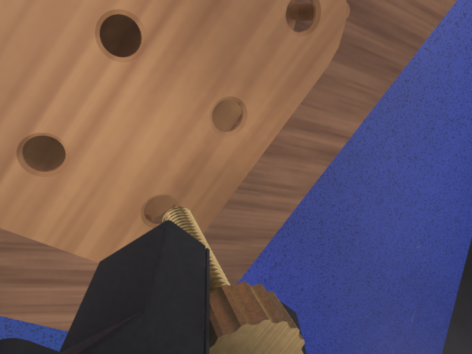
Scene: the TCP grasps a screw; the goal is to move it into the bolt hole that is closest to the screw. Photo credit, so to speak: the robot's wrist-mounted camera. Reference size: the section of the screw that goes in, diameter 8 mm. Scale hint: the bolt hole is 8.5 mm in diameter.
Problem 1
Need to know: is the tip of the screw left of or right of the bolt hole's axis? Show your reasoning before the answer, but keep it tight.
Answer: Leading end at (177, 219), bolt hole at (160, 211)
Gap along the axis ≈ 7.3 mm
Pushed straight in, it lands at (171, 205)
Its miss has a component of 12.2 px right
Scale that way ≈ 3.86 px/mm
Offset = 12.2 / 3.86 = 3.2 mm
=> right

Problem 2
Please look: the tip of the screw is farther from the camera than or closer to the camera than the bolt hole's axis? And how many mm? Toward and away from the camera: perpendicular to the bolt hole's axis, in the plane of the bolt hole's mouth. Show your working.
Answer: Leading end at (177, 219), bolt hole at (160, 211)
Gap along the axis ≈ 7.3 mm
Pushed straight in, it lands at (171, 205)
Its miss has a component of 1.3 px closer to the camera
Scale that way ≈ 3.24 px/mm
Offset = 1.3 / 3.24 = 0.4 mm
=> 0.4 mm closer
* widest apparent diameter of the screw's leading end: 31 px
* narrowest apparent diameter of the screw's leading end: 26 px
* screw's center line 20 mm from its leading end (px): (199, 269)
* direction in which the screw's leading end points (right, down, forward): [-0.37, -0.40, 0.84]
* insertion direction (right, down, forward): [-0.37, -0.40, 0.84]
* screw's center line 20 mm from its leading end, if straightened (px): (199, 269)
